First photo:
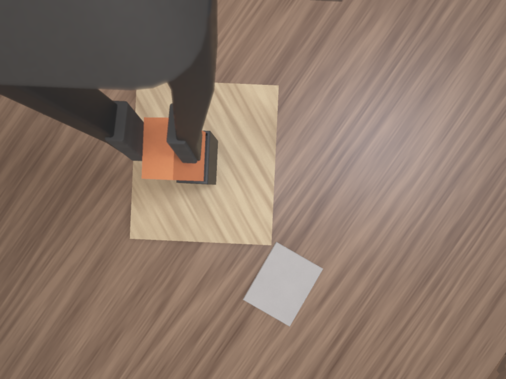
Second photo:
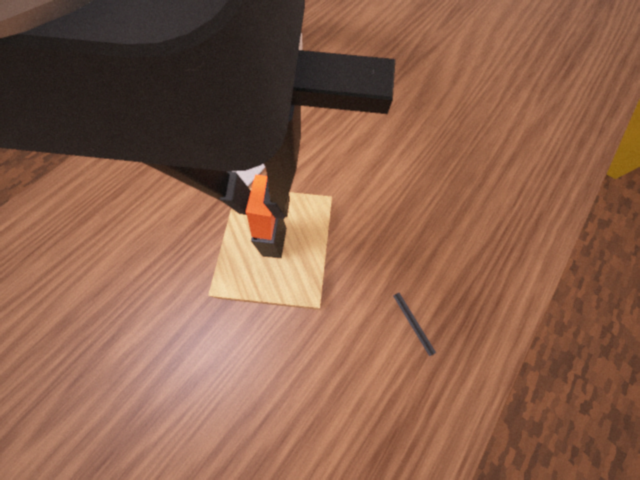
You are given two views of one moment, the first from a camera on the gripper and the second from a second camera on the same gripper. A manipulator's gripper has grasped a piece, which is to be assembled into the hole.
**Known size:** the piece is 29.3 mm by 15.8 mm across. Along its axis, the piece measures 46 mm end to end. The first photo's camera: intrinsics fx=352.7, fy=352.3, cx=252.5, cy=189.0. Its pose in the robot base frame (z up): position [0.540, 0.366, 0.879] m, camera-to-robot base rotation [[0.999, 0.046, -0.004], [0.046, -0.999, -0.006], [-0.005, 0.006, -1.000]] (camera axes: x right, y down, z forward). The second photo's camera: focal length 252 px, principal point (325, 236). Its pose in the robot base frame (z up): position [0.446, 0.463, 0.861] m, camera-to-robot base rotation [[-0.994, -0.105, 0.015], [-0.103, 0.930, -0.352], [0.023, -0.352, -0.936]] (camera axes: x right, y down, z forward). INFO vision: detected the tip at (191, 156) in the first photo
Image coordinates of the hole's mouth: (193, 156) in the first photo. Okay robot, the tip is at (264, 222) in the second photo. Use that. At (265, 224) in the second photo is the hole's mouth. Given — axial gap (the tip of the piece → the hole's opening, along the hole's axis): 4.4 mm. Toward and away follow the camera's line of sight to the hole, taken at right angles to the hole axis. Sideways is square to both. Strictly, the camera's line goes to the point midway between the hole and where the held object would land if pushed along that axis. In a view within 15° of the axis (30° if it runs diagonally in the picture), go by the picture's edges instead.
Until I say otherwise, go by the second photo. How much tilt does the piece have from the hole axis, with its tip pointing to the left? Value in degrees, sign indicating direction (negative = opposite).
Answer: 8.5

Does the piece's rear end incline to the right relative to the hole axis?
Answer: Yes

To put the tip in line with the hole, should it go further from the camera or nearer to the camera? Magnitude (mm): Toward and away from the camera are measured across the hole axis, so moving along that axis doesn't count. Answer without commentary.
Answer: 0.0 mm

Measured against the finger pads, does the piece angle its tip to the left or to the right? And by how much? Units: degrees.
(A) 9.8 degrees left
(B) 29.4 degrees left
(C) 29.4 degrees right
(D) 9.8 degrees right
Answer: A

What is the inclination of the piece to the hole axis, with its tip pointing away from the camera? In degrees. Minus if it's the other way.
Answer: 4.9

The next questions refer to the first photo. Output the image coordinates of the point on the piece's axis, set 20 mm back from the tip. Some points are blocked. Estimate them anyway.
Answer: (179, 153)

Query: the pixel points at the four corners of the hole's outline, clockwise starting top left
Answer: (180, 131), (207, 133), (205, 181), (178, 180)

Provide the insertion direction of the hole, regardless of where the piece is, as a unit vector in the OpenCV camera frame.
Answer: [0.00, -0.01, 1.00]

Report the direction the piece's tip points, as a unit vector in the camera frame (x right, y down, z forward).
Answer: [0.17, -0.01, 0.98]

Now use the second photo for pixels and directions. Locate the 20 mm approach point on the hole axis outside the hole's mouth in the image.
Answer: (260, 214)

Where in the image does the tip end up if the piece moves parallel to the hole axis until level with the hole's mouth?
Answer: (265, 224)

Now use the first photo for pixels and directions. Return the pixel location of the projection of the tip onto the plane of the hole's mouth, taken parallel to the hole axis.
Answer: (193, 156)

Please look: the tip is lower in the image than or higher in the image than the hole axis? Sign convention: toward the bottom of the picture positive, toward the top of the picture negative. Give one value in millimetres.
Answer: 0.0

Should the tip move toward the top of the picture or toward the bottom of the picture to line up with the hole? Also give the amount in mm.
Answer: 0.0 mm
